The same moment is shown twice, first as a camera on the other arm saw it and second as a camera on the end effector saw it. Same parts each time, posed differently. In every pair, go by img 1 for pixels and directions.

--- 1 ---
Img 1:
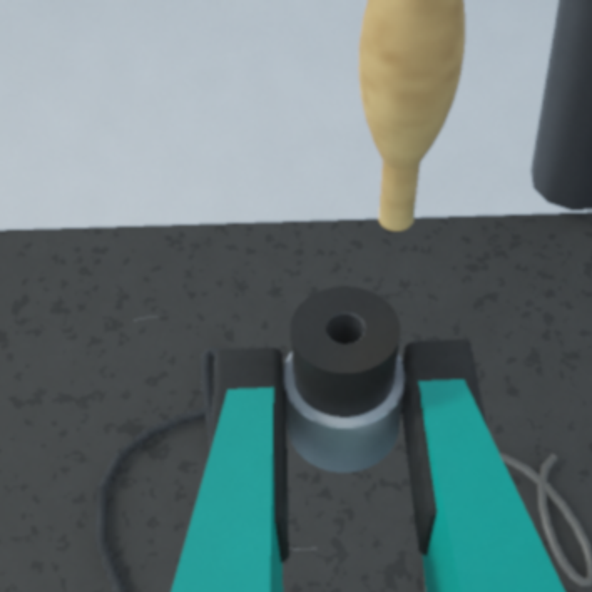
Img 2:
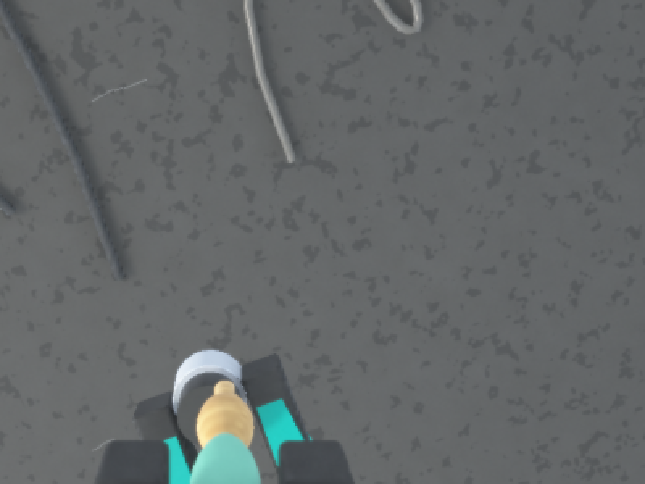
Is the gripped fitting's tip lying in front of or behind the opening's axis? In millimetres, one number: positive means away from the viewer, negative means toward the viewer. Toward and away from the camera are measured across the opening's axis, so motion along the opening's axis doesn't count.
9
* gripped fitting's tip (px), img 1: (396, 218)
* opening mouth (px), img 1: (345, 328)
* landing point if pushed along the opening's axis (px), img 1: (390, 280)
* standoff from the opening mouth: 11 mm

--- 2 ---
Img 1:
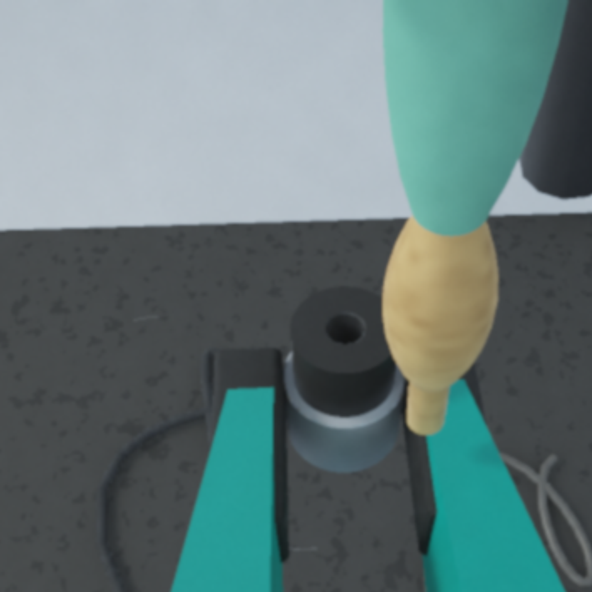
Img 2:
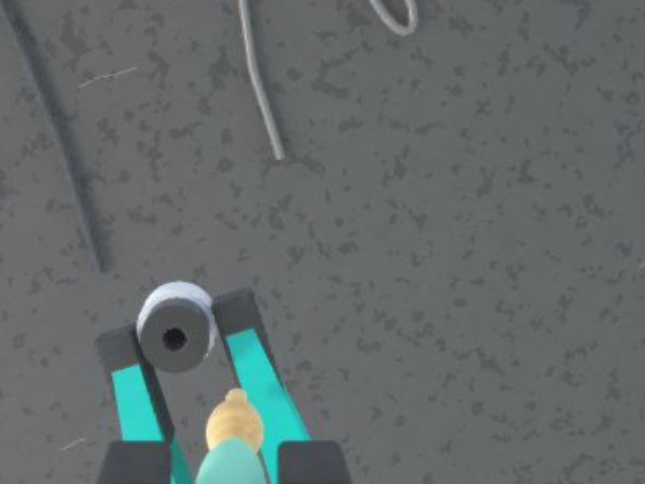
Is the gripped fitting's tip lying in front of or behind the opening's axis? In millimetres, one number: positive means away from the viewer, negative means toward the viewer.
-14
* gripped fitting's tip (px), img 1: (425, 419)
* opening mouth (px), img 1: (345, 328)
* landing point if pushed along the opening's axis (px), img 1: (424, 426)
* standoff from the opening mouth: 2 mm
